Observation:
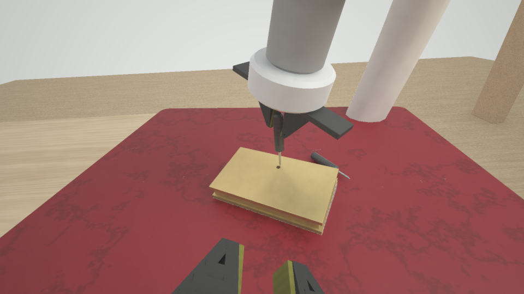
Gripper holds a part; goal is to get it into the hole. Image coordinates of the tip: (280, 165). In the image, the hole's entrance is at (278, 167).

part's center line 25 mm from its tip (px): (279, 148)
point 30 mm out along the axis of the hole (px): (276, 147)
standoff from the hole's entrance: 0.2 mm
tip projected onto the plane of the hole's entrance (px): (280, 165)
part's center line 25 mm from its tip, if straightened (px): (278, 149)
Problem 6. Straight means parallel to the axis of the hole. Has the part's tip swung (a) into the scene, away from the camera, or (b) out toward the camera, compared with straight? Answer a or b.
b
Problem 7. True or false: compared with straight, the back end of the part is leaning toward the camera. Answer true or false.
false
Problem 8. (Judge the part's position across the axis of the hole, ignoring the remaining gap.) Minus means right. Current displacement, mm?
-2.3 mm
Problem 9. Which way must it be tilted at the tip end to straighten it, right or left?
right
